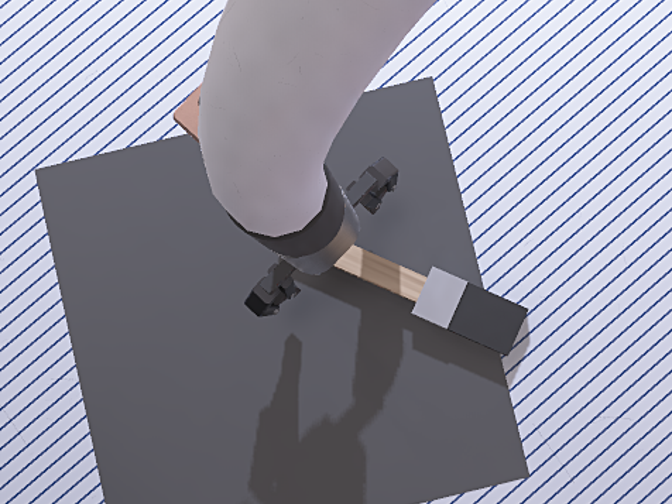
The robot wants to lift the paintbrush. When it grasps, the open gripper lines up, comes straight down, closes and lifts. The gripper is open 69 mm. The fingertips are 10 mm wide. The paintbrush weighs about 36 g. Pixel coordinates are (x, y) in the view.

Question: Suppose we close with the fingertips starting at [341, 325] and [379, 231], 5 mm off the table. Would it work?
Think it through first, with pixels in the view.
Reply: Way in: clear.
The fingers overlap it by 7 mm from their tips.
Width at the pads: 17 mm
Once gripped, the pads press on it head-on.
Weight: about 36 g
Center of mass: [416, 287], 37 mm horizontally from the middle of where it's gripped
The pads can hold that.
Answer: Yes
